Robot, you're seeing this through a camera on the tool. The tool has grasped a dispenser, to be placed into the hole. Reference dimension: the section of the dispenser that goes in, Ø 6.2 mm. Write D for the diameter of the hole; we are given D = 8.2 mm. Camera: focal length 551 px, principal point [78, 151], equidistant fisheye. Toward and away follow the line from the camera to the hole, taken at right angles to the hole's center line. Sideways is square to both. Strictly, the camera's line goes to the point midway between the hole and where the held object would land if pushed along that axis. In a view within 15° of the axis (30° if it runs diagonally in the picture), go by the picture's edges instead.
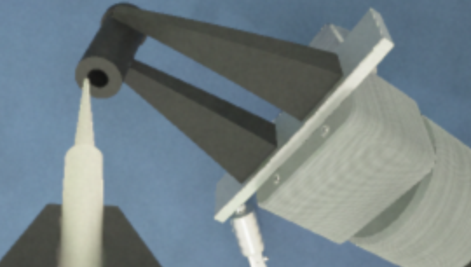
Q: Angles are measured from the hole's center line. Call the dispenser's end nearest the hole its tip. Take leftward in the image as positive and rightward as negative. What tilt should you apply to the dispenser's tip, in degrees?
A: -14°
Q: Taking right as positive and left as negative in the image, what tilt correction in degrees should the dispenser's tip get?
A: 14°
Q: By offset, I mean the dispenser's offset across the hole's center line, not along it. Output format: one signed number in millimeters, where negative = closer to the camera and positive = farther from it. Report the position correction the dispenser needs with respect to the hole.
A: 7.1
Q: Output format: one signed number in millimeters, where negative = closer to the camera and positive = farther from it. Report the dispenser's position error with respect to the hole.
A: -7.1
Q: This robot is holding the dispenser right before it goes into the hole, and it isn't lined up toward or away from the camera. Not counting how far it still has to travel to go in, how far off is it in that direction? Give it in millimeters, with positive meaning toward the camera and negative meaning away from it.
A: +7.1 mm
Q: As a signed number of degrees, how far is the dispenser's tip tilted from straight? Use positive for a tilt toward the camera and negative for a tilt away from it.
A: -7°
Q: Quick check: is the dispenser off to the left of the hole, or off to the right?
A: It's off to the left.
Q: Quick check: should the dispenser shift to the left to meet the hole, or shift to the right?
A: It should shift to the right.
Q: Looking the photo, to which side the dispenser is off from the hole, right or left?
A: Left
